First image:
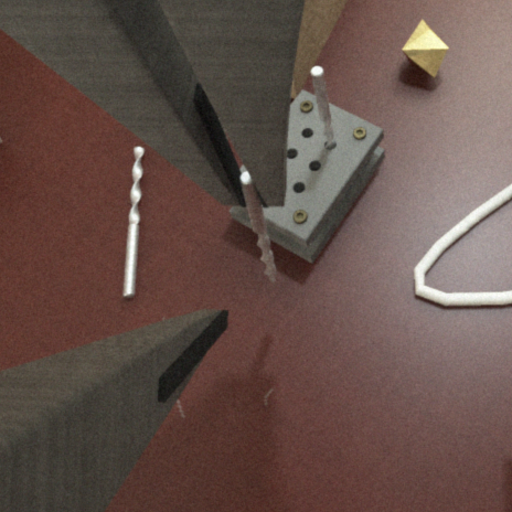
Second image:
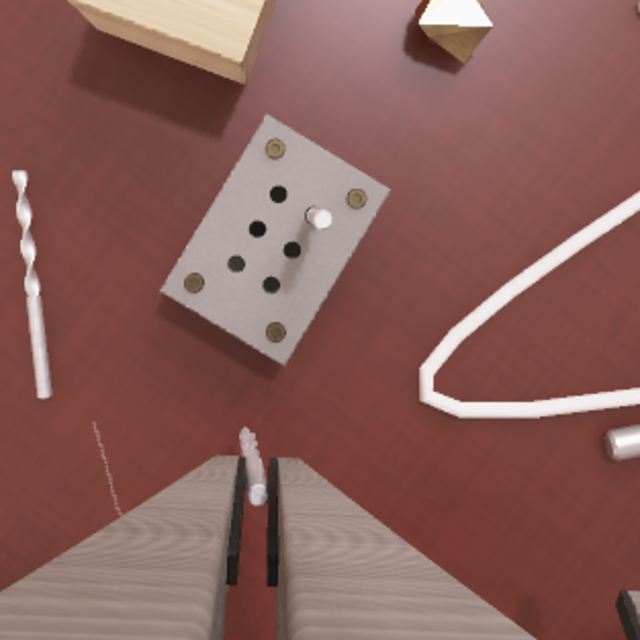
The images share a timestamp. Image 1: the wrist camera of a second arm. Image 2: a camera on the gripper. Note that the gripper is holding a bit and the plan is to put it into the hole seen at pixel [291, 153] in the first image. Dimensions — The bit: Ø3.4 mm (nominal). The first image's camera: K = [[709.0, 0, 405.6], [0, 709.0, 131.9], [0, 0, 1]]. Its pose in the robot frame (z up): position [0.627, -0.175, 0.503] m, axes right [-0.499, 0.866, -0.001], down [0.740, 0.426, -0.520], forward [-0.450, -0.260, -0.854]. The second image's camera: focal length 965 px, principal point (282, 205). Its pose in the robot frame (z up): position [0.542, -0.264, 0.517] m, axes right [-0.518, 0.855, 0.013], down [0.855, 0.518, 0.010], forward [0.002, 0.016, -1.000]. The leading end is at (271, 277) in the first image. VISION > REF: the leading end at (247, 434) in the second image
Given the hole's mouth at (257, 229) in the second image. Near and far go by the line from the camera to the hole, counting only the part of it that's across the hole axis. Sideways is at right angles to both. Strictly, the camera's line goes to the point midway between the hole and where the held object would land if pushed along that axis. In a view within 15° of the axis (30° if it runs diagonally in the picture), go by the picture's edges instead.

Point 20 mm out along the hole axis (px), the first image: (282, 119)
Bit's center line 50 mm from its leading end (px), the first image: (249, 183)
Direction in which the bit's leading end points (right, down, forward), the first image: [-0.05, 0.58, 0.82]
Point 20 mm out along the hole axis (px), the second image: (256, 232)
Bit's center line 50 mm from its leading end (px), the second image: (257, 491)
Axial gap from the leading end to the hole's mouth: 0.0061 m
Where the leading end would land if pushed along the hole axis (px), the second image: (247, 427)
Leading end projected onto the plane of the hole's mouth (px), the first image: (275, 284)
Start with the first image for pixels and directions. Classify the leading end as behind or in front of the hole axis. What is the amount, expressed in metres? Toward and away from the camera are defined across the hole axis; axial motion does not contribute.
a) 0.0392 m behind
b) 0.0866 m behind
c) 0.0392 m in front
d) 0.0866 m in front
c
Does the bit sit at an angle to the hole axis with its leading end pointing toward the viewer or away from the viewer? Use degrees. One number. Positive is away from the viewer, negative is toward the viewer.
-2
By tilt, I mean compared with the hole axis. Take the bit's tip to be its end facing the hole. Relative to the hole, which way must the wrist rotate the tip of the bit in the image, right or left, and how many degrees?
Right, 4 degrees
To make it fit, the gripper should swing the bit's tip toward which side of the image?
Right
